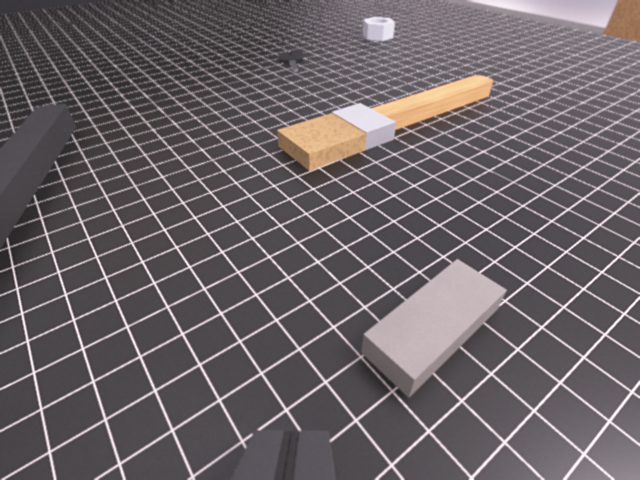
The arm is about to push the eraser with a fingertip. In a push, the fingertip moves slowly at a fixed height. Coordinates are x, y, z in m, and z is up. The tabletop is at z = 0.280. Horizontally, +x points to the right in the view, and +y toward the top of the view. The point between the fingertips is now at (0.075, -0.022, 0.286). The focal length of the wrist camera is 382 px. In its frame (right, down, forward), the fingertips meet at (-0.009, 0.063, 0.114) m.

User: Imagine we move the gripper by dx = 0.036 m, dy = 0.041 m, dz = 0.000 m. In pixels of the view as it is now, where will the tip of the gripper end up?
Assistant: (393, 332)

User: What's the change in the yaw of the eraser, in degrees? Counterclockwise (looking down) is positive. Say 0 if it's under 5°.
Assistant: -6

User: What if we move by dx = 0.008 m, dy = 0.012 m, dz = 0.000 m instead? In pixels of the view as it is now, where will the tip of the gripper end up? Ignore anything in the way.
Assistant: (318, 408)

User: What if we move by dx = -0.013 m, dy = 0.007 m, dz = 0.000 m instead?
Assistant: (251, 425)

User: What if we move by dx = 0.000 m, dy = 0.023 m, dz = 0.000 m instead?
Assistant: (295, 377)
